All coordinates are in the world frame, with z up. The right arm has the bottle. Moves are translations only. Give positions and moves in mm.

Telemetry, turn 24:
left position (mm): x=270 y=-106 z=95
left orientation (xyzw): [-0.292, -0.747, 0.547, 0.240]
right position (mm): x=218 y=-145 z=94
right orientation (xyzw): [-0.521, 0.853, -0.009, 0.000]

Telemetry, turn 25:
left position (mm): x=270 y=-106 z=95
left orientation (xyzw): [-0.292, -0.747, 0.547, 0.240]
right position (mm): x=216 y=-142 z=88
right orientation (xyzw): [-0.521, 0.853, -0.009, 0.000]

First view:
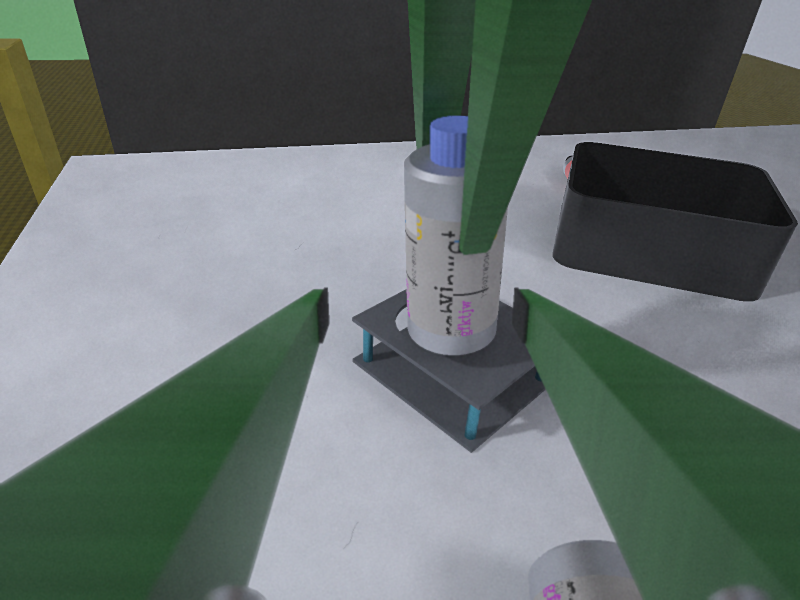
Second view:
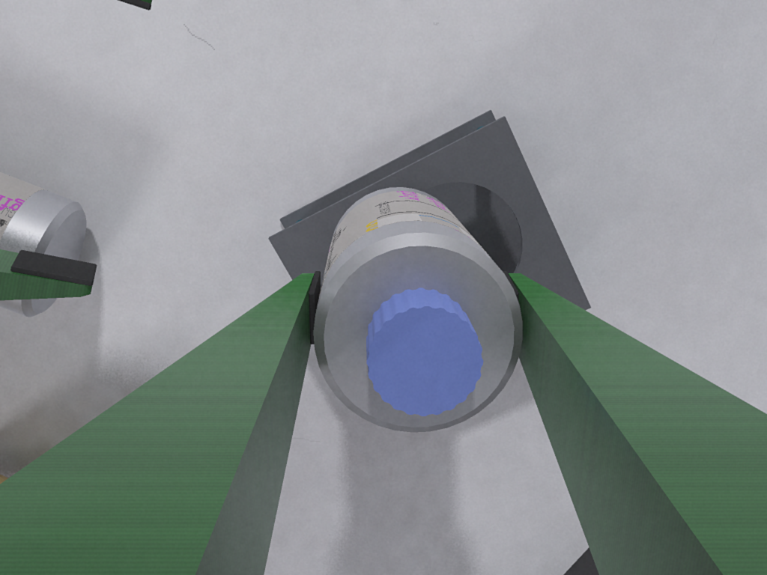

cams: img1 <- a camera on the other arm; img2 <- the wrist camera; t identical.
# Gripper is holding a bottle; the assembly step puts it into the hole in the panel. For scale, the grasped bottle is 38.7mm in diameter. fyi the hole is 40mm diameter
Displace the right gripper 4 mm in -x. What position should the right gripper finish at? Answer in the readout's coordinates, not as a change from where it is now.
x=212 y=-142 z=88

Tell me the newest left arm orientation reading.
[-0.292, -0.747, 0.547, 0.240]
